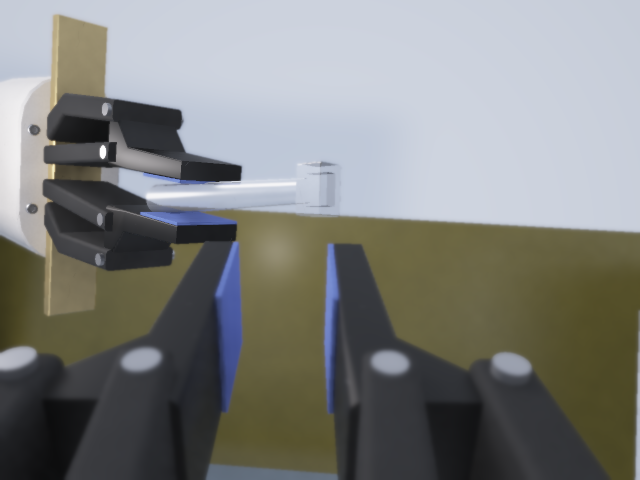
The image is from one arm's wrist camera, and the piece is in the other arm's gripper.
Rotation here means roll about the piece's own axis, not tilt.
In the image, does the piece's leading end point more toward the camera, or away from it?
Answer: Toward
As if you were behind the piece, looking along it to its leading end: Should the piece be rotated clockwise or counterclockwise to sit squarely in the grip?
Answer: Clockwise
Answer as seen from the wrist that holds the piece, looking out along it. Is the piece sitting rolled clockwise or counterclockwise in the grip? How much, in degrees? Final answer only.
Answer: Counterclockwise, 4 degrees
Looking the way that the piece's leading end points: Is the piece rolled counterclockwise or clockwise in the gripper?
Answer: Counterclockwise
